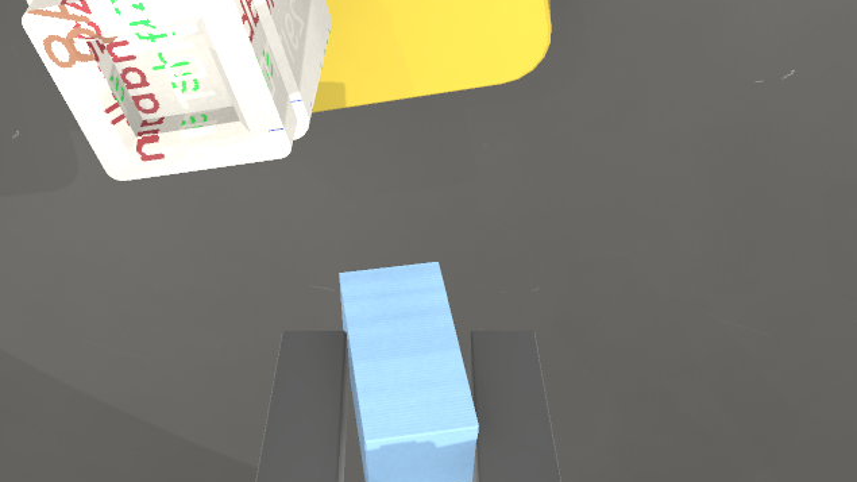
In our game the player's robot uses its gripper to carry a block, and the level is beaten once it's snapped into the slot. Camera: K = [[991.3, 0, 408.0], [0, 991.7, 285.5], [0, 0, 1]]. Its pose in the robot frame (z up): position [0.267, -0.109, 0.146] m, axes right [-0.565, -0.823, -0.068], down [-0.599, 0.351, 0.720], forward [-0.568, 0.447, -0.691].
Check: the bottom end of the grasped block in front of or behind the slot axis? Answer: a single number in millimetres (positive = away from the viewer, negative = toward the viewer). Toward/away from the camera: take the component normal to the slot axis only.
13

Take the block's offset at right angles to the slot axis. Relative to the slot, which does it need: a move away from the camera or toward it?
toward

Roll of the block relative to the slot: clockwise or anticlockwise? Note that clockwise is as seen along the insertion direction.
Clockwise

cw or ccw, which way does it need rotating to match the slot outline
ccw

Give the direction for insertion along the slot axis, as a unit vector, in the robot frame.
[0.00, 0.00, -1.00]

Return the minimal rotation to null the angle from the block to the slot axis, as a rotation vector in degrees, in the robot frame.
[-9, 9, 0]

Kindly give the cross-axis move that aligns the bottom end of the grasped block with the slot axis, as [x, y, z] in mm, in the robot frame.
[40.8, 17.6, 0.0]

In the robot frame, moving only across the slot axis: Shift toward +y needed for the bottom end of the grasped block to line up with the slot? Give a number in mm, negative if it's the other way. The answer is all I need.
18

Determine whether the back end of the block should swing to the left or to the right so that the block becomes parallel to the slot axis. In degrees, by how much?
Left, 13°

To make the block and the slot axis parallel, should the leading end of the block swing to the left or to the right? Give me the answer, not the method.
Right

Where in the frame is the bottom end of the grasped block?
(389, 299)

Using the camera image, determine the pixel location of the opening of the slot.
(162, 88)

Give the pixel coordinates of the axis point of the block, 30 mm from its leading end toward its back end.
(420, 459)

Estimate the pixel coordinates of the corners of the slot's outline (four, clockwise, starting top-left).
(82, 47), (195, 28), (238, 127), (133, 143)

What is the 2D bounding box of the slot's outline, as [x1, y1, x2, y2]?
[82, 28, 238, 143]

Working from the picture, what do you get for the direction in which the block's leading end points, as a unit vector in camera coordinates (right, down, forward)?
[-0.16, -0.74, 0.66]

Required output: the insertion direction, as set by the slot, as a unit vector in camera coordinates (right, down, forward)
[0.07, -0.72, 0.69]

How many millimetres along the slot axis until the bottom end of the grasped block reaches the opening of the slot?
21 mm

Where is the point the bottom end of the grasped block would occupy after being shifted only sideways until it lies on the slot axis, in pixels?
(127, 174)

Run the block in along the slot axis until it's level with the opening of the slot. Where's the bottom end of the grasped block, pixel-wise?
(399, 210)
